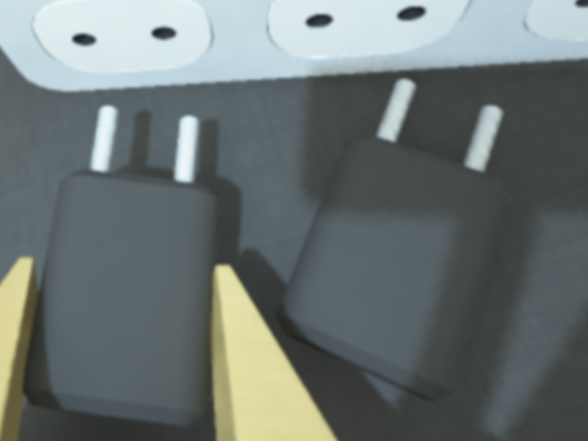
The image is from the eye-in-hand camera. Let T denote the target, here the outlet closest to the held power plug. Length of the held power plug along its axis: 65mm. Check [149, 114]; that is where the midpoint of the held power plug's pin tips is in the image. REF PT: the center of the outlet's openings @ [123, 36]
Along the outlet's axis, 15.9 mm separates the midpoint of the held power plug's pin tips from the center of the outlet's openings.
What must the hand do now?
Swing the held power plug's back end 5.3° right and 2.6° farther from the camera, pivoting on its tip. Twist it 13.0° counterclockwise, as seen from its back end. Move the held power plug 6.8 mm left and 8.4 mm closer to the camera. Then slide it straight in.
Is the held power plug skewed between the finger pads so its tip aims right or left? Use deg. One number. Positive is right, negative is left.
+5.3
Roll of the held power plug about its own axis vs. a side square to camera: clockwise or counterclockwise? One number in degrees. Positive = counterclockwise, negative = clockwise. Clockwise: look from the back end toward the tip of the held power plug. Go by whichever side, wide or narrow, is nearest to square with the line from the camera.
+0.7
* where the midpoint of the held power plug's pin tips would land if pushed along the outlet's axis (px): [151, 55]
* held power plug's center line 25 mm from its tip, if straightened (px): [146, 218]
